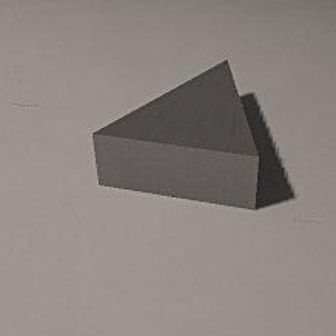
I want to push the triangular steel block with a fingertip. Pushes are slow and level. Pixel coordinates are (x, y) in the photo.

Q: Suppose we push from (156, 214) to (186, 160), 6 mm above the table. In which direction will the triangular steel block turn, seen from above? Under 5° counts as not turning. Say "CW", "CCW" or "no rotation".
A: no rotation
